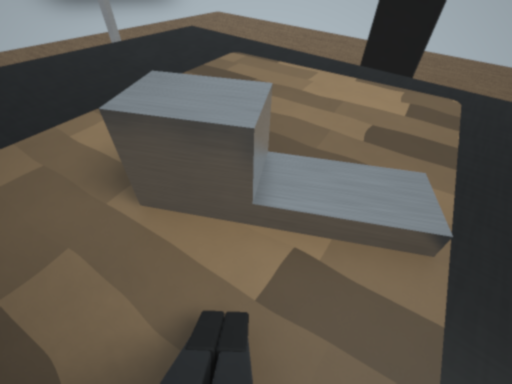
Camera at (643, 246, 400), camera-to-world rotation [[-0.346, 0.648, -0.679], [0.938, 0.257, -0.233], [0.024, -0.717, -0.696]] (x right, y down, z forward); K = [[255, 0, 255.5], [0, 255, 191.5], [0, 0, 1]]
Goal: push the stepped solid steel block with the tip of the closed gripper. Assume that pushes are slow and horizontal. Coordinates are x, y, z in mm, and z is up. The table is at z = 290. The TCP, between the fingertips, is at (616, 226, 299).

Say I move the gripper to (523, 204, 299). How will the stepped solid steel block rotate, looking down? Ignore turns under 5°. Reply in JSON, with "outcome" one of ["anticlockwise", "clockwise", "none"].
{"outcome": "anticlockwise"}

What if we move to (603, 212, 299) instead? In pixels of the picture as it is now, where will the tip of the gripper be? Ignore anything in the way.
(207, 282)
